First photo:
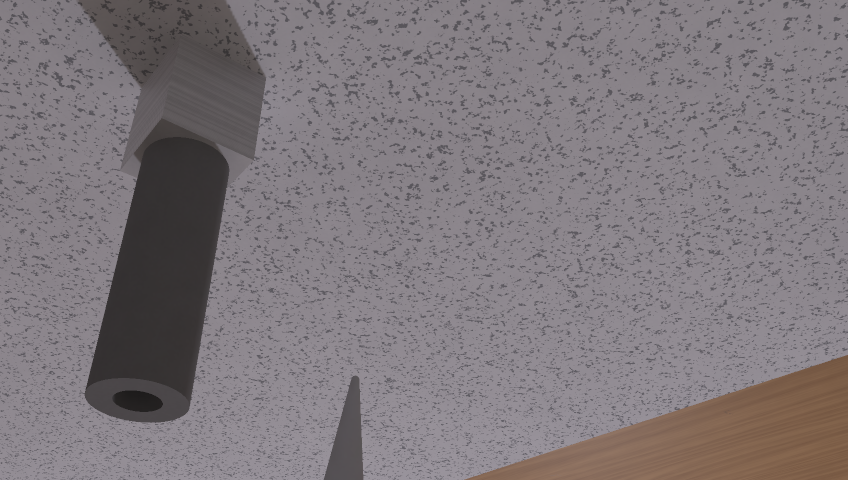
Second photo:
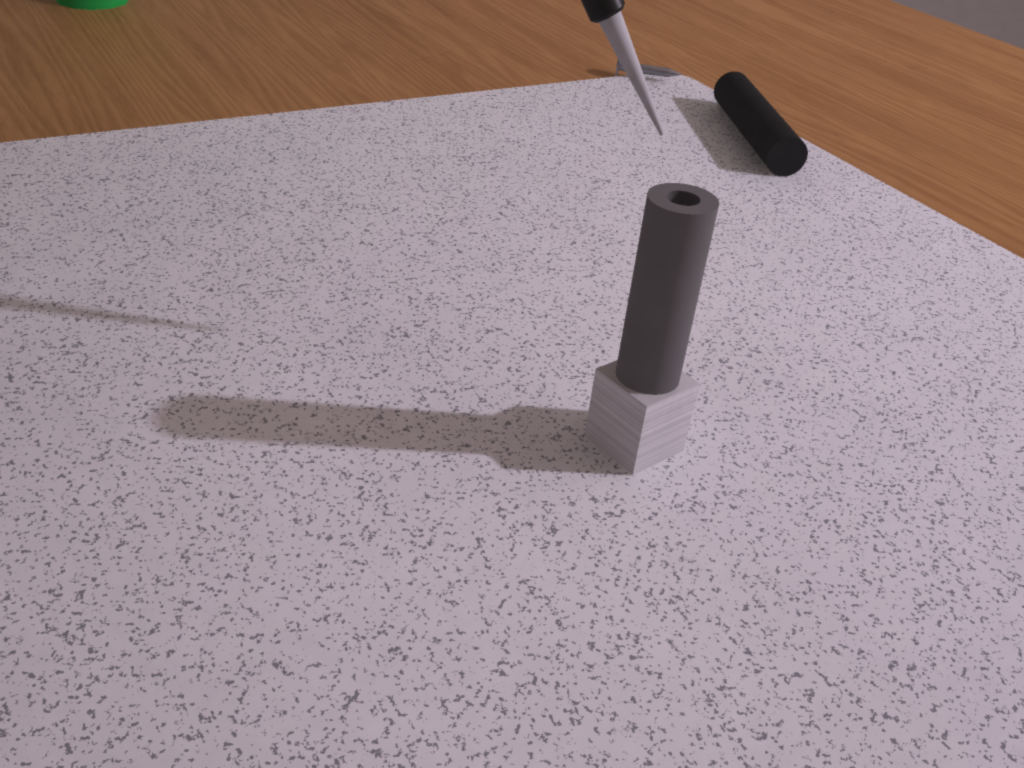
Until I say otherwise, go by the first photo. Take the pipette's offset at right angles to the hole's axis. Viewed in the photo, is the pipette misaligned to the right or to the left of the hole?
Right
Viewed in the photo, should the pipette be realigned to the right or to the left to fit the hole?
Left
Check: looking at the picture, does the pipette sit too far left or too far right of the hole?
Too far right
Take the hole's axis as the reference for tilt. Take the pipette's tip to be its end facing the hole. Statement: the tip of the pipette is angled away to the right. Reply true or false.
true
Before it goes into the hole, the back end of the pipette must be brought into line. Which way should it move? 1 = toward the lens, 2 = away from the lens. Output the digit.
2
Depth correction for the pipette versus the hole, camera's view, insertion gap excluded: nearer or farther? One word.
farther
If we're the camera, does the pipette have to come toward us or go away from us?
away from us
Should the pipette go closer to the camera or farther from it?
Farther
